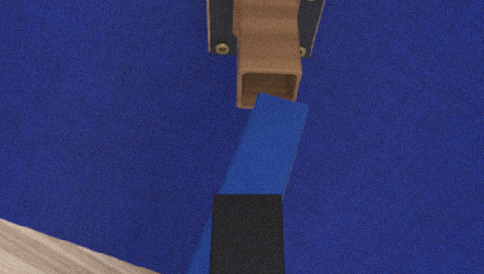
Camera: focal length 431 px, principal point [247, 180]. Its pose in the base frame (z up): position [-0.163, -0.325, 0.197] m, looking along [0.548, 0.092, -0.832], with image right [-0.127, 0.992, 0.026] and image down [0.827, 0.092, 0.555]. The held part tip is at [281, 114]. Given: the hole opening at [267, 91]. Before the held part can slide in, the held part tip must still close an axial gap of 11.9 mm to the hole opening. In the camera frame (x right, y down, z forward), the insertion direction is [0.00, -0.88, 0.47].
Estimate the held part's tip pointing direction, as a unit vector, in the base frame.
[-0.39, 0.26, -0.88]
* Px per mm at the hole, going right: 2.8
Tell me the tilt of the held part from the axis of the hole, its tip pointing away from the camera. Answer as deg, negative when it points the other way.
8
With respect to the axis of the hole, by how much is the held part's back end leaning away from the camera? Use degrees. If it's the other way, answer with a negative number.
-8
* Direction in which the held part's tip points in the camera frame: [0.29, -0.79, 0.54]
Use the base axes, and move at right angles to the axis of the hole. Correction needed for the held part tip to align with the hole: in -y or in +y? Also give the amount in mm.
3.9 mm -y
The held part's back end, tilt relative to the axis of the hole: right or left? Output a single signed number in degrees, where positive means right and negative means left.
-16
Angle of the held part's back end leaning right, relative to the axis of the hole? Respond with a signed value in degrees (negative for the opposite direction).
-16
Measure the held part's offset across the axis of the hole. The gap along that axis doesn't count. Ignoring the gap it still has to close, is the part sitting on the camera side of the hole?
Yes
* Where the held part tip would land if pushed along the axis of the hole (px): [279, 87]
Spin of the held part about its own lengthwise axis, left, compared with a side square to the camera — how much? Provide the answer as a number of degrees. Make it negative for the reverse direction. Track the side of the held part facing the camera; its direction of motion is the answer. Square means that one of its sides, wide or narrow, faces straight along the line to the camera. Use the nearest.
6
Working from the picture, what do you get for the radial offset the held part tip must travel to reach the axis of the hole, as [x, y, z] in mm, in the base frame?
[2.4, -3.9, -1.1]
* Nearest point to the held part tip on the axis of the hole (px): [268, 118]
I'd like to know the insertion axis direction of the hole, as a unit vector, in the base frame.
[-0.47, -0.04, -0.88]
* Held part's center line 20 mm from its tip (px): [265, 159]
